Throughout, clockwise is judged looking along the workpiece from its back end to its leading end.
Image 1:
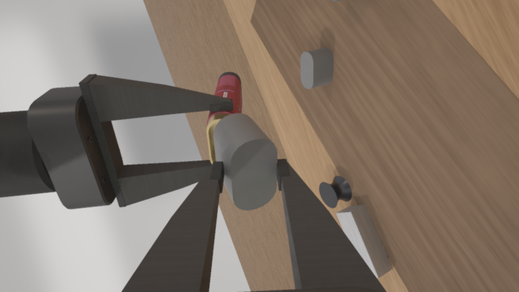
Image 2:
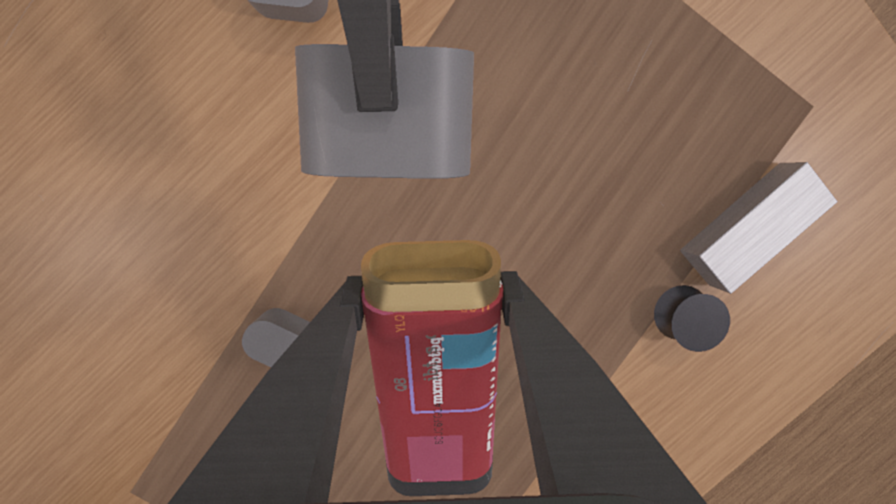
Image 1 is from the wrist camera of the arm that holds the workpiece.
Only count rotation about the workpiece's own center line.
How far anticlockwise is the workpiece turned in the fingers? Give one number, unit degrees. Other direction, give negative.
-1
